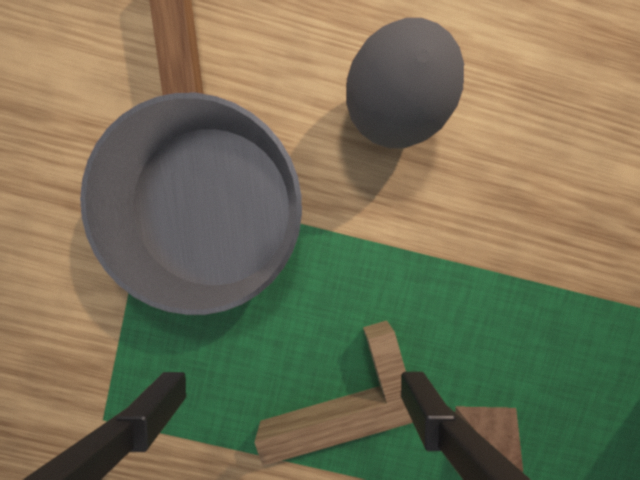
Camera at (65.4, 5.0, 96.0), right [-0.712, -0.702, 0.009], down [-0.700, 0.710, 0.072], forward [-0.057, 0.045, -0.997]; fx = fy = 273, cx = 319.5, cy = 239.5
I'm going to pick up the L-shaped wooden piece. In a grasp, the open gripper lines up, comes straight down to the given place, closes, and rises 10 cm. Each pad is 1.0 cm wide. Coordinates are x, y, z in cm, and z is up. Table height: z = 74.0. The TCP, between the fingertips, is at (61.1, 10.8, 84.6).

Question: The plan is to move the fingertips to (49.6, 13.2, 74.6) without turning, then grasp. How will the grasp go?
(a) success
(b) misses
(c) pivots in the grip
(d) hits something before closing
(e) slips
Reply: d

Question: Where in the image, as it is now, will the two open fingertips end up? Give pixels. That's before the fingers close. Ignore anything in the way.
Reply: (328, 425) and (439, 424)

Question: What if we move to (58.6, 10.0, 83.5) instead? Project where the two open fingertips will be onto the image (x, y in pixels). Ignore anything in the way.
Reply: (248, 395) and (442, 395)

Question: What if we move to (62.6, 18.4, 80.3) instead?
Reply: (117, 411) and (272, 411)
